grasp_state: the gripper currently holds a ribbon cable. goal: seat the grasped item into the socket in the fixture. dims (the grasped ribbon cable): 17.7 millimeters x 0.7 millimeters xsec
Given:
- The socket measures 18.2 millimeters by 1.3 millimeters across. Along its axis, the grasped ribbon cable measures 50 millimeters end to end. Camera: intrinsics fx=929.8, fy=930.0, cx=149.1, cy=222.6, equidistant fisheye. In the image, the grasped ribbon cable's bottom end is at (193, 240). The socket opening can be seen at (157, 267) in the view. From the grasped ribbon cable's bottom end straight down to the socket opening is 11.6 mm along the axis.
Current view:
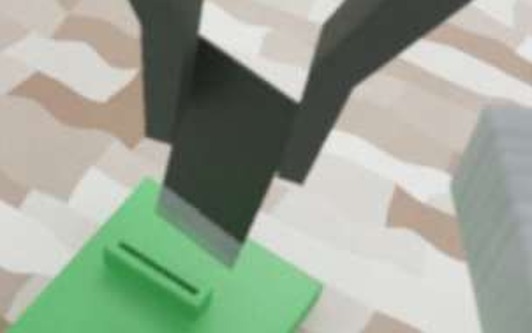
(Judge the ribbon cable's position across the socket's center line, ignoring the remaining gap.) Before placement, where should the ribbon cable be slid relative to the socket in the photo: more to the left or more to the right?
It should be slid more to the left.

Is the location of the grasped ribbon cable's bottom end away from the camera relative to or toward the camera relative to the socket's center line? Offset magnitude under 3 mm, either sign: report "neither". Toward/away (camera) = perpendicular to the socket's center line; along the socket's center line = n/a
neither

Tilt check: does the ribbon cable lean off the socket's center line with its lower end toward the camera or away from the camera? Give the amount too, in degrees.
Away, 4°

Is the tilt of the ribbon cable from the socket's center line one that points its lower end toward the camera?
No

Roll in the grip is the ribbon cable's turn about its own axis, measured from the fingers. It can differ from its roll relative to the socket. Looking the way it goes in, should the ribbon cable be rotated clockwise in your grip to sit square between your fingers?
No

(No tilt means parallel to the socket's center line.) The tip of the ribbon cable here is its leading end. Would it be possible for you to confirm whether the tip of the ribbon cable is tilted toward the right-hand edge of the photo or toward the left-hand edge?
It is tilted toward the left-hand edge.

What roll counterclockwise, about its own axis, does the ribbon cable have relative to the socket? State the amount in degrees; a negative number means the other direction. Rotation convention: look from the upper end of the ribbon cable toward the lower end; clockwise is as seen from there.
-2

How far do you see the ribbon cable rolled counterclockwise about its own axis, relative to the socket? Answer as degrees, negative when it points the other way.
-2
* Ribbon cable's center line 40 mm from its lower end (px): (237, 112)
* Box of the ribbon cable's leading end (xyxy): [154, 209, 233, 271]
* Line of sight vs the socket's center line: 30°
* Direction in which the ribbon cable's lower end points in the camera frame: [-0.12, 0.47, 0.87]
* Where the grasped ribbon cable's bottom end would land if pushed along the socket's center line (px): (190, 272)
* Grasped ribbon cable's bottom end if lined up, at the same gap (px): (159, 235)
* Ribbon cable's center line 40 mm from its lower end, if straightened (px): (208, 93)
